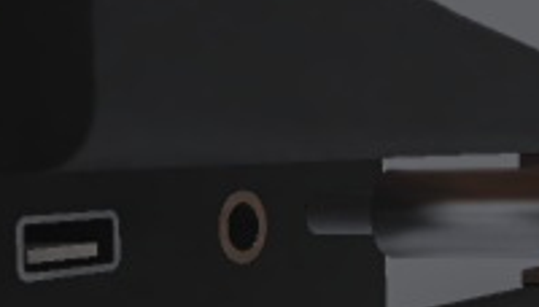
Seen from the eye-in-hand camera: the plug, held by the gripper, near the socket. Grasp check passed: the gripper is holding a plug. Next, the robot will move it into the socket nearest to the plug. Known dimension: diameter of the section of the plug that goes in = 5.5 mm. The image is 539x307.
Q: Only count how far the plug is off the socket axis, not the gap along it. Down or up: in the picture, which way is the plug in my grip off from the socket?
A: up
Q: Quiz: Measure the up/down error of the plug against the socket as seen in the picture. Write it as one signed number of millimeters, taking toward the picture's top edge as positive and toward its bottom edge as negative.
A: +1.7 mm
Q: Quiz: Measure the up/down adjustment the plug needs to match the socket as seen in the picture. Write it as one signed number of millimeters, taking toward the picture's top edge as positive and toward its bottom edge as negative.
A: -1.7 mm
